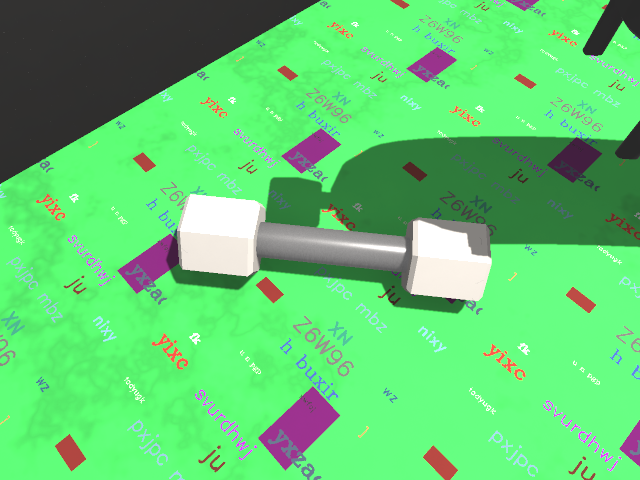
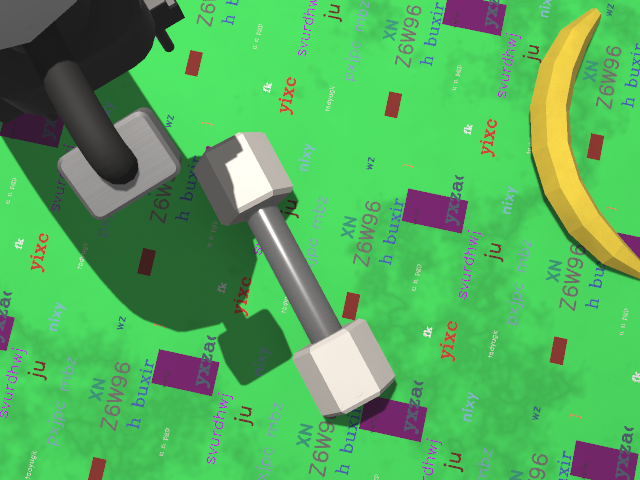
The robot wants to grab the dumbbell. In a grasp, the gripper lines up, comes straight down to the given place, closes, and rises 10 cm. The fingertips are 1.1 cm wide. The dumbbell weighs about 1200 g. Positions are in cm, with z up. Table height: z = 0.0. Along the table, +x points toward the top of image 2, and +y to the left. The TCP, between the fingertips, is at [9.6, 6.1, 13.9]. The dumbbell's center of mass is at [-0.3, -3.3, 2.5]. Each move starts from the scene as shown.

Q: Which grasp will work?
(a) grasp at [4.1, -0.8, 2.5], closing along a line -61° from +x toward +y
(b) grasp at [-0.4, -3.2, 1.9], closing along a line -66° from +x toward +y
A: (b)

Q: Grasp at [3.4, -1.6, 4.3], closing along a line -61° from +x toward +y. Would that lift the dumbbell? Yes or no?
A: No

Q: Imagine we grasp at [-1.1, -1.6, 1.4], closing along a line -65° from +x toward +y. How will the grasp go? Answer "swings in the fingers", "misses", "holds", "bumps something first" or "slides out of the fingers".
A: holds

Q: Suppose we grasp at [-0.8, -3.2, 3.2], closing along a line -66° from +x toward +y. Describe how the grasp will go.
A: It slips out of the fingers as they lift.

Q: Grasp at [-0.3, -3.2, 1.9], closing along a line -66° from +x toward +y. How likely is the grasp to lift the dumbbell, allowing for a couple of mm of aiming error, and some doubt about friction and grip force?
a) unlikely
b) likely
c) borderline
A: b
